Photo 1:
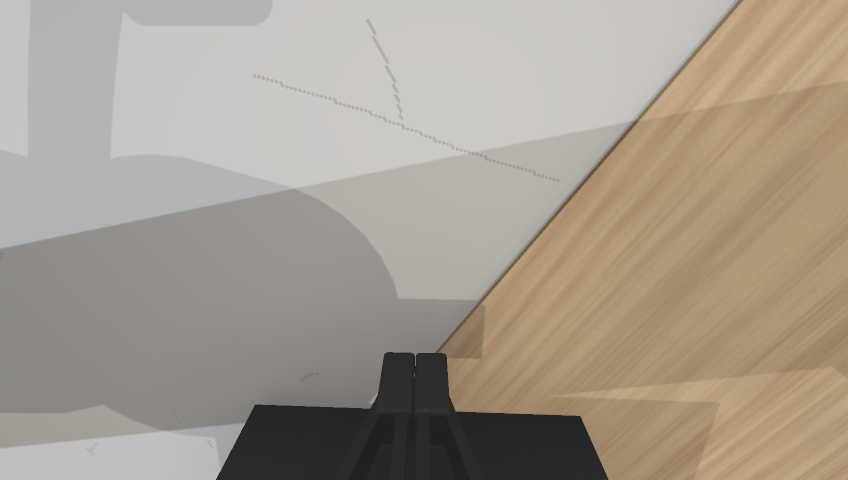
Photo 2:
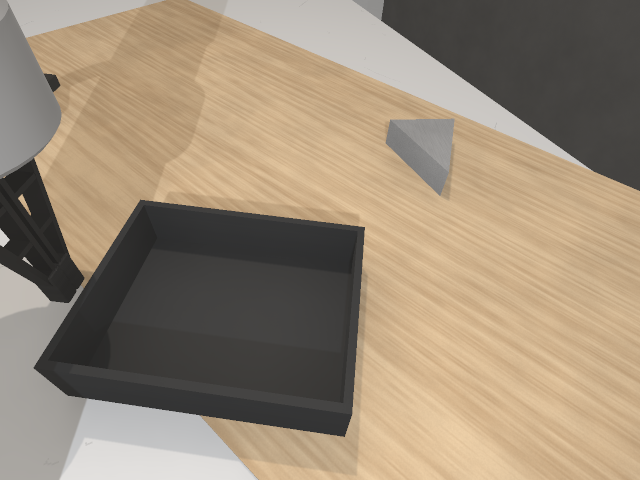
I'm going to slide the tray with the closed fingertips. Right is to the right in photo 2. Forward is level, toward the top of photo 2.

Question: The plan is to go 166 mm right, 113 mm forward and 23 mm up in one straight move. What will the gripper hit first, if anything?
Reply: The tray
